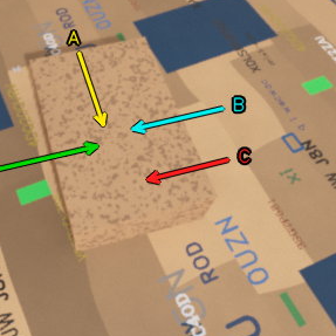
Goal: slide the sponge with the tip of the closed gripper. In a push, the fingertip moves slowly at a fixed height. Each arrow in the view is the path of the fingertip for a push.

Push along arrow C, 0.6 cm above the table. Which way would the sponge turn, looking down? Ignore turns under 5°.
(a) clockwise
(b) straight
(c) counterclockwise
a
